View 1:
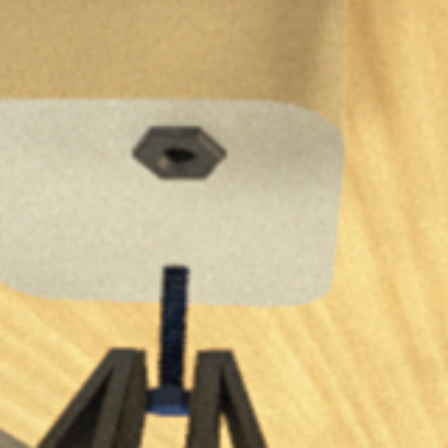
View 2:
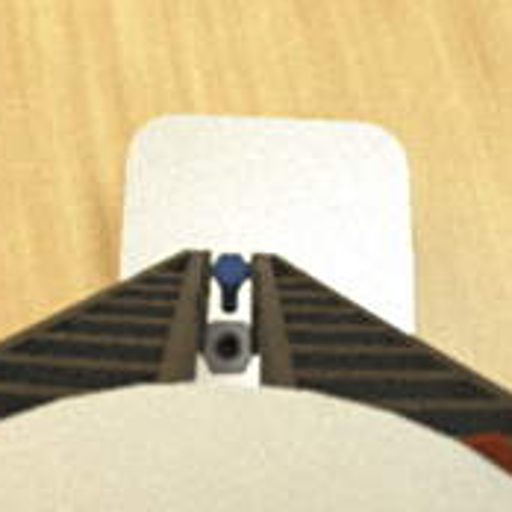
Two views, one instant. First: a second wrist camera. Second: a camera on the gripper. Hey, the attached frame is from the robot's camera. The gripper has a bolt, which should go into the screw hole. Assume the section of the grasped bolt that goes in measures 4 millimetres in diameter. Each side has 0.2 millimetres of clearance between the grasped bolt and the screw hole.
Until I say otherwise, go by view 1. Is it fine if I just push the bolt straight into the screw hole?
No. Swing the bolt's rear end 3 degrees left and 8 degrees closer to the camera, pivoting on its tip. Shift the bolt 1.3 mm left and 5.3 mm closer to the camera. Then guide it straight in.
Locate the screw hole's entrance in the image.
(178, 159)
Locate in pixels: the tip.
(175, 268)
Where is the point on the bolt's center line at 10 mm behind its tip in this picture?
(172, 340)
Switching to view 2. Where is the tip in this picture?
(229, 306)
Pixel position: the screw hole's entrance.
(228, 346)
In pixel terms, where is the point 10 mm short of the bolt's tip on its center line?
(230, 287)
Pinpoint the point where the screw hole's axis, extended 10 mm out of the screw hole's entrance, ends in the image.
(230, 337)
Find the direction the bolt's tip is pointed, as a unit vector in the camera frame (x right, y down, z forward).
[-0.11, 0.53, 0.84]
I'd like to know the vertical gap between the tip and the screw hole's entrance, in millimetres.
13.8
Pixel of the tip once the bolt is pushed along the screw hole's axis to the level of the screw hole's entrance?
(226, 319)
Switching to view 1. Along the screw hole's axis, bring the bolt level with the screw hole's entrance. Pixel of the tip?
(184, 181)
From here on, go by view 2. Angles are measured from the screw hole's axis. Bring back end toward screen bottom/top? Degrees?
Toward screen bottom, 8°
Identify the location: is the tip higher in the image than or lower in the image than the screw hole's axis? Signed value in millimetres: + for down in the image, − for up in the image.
-5.4
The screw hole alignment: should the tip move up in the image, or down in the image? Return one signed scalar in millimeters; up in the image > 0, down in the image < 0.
-5.4
